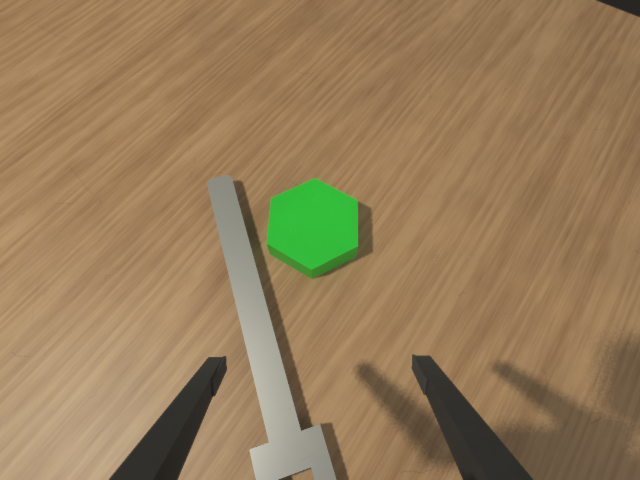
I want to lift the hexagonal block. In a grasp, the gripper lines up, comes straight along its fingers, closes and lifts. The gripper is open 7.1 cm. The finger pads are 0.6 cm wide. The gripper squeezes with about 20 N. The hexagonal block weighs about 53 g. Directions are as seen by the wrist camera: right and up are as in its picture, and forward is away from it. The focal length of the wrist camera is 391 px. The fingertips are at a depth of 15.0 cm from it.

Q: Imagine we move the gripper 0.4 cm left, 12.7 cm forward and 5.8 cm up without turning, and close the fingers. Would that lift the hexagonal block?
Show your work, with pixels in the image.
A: Open fingertips: [263, 225] and [363, 224]
Their height above the table: 0.7 cm
Way in: clear.
The fingers overlap it by 1.6 cm from their tips.
Width at the pads: 6.0 cm
Once gripped, the pads press on it head-on.
Weight: about 53 g
Center of mass: [313, 227]
The pads can hold that.
Answer: Yes
